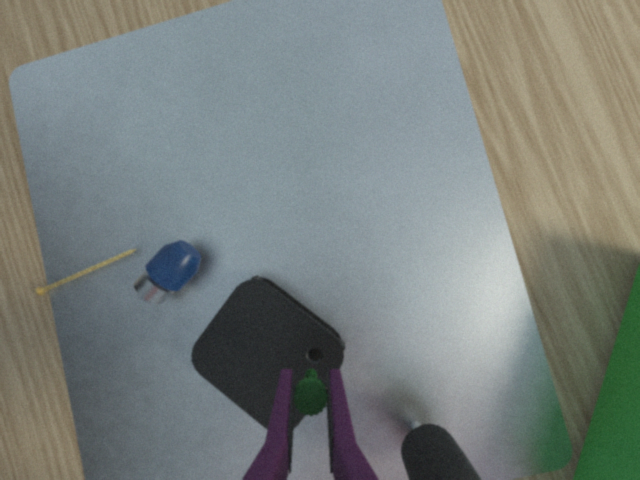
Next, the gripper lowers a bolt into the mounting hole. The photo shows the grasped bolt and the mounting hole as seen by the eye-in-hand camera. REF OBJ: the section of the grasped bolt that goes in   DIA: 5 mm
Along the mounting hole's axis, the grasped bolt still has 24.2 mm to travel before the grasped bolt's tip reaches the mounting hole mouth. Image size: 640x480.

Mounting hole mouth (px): (314, 355)
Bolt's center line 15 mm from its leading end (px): (310, 390)
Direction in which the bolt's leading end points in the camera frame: [0.00, 0.06, 1.00]
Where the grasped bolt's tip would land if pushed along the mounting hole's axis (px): (314, 354)
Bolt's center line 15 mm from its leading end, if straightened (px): (307, 391)
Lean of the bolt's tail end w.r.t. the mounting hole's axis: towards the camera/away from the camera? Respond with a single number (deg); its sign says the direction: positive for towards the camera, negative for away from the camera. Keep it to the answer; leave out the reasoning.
1.8
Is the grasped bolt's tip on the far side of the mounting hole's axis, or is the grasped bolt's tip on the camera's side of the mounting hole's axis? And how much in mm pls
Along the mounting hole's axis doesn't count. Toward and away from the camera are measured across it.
0.4 mm to the camera's side
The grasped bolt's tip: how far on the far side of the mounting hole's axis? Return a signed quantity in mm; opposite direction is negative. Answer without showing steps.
-0.4
